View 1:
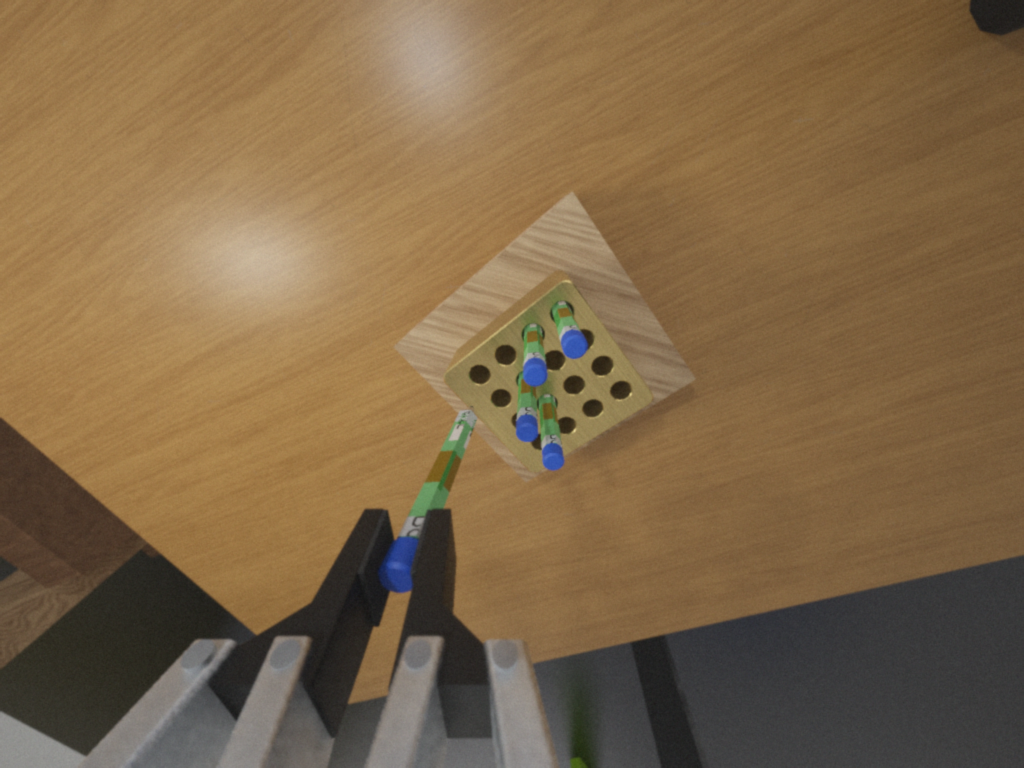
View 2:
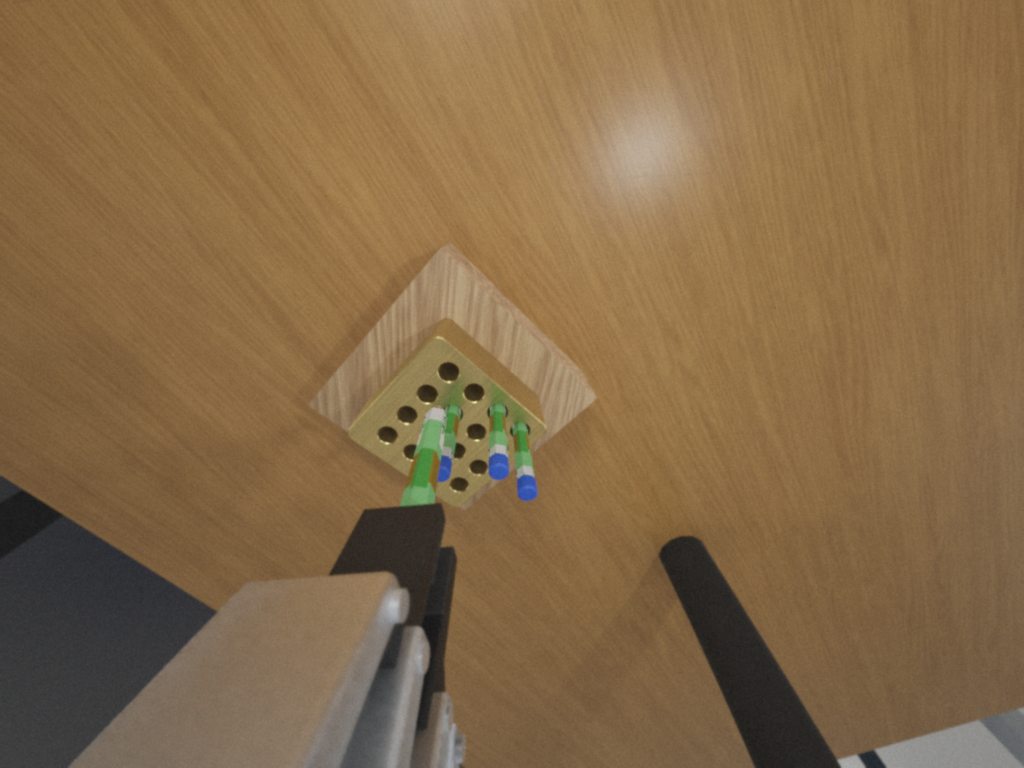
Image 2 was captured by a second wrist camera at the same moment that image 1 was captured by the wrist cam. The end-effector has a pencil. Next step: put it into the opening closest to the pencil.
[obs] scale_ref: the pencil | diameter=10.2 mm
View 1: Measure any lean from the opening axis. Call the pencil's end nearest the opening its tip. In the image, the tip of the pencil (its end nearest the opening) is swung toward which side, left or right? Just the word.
right

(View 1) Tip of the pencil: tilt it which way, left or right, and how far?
3° to the left

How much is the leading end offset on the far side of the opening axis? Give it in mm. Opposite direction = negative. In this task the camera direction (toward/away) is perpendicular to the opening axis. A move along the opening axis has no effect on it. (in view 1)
0.3

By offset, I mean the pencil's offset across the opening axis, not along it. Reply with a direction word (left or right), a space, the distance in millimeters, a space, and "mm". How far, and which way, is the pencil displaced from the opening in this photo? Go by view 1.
right 0.9 mm

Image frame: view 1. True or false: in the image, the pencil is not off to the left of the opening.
True

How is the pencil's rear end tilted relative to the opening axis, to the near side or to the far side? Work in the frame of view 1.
Near side

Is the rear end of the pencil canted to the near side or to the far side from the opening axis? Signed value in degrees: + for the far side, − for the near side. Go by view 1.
-2
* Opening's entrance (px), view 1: [479, 375]
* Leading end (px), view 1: [472, 406]
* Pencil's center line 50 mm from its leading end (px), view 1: [447, 463]
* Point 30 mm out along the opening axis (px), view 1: [472, 397]
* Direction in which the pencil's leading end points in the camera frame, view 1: [0.08, -0.36, 0.93]
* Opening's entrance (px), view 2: [448, 372]
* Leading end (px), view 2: [438, 404]
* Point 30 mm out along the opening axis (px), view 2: [442, 395]
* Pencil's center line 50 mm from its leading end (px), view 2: [426, 462]
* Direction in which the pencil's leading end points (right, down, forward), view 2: [-0.10, -0.38, 0.92]
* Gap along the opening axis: 39.0 mm
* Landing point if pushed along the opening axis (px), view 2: [448, 373]
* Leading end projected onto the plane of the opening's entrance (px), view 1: [481, 376]

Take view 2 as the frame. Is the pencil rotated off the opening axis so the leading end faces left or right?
Left

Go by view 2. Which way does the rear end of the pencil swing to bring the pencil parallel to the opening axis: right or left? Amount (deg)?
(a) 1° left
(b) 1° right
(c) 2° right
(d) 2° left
d

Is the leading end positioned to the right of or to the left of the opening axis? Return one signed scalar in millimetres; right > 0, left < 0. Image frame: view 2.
-0.2
